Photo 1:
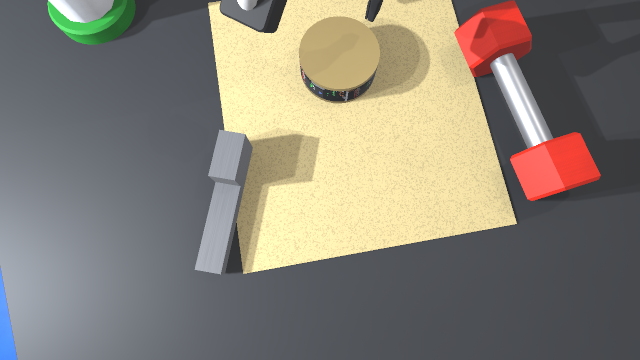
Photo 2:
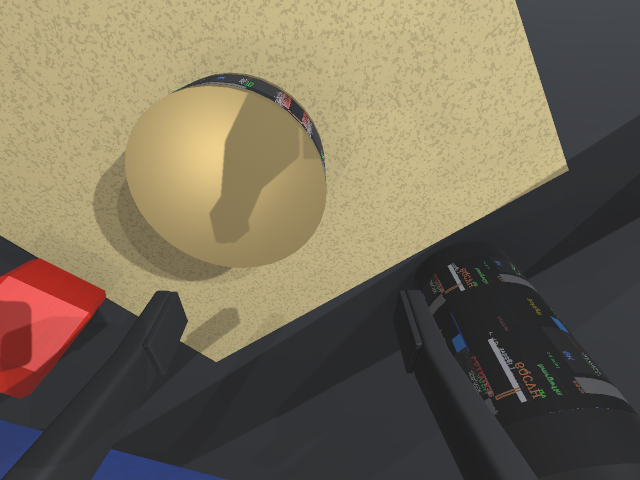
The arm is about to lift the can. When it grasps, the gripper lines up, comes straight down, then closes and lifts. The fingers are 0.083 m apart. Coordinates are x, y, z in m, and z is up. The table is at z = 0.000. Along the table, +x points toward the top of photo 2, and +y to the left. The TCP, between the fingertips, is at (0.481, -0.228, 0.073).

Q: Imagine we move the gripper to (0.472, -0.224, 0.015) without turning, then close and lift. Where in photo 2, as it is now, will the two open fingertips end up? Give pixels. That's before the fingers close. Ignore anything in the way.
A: (215, 238) and (363, 238)

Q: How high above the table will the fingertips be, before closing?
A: 0.015 m

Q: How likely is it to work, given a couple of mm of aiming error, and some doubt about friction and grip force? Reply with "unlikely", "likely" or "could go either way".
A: unlikely

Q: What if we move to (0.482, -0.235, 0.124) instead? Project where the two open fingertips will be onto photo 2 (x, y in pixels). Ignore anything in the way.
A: (137, 457) and (464, 453)

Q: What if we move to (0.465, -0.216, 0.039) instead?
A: (189, 276) and (352, 276)

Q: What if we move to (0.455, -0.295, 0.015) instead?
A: (340, 260) and (479, 260)

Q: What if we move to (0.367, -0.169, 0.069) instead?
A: (136, 430) and (272, 428)

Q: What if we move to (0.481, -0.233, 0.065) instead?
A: (201, 292) and (402, 291)

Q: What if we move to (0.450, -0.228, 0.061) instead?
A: (208, 331) and (380, 330)

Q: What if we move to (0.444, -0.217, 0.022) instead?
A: (210, 285) and (349, 284)
